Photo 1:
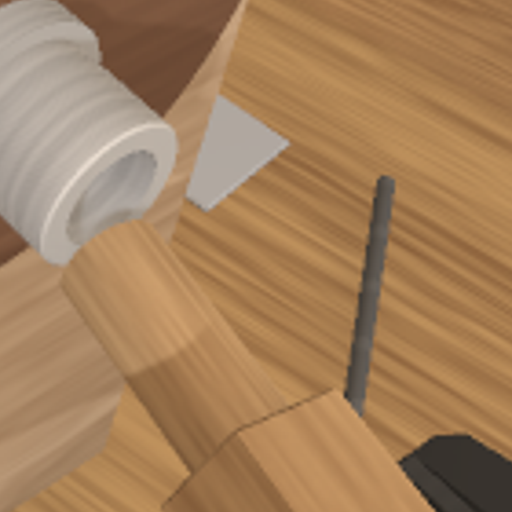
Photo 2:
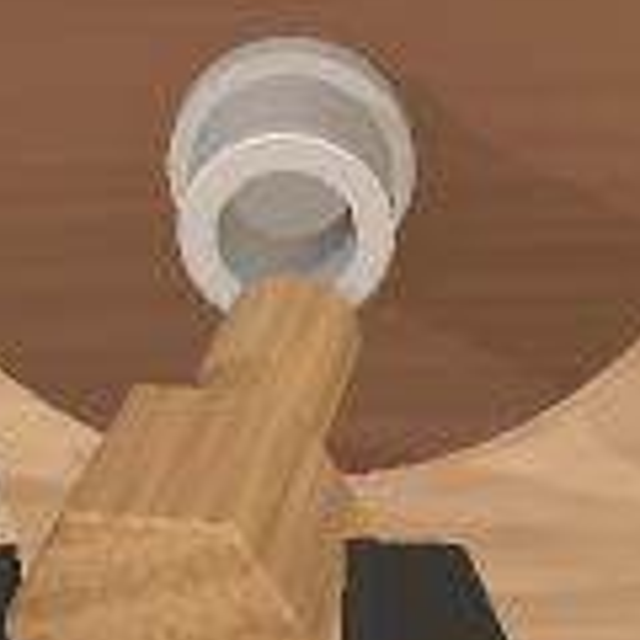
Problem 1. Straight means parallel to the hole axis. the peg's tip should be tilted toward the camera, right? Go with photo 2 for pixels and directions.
no

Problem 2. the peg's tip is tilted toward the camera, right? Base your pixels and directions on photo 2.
yes

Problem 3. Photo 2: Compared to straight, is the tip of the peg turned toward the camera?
Yes

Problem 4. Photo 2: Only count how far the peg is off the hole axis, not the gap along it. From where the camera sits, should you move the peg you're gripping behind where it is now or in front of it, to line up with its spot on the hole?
In front

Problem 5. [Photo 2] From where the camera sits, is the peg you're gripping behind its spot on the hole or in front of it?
Behind

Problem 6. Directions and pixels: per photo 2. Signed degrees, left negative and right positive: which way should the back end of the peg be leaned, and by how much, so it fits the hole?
+10°

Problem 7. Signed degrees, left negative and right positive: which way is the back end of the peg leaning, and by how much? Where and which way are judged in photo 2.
-10°

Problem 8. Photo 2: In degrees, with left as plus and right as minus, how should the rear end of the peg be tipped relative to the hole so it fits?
-10°

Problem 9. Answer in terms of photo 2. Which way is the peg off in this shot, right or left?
It's off to the right.

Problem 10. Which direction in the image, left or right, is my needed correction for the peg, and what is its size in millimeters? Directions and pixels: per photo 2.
Left, 1.1 mm

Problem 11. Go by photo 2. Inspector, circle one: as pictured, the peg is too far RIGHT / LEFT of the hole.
Right
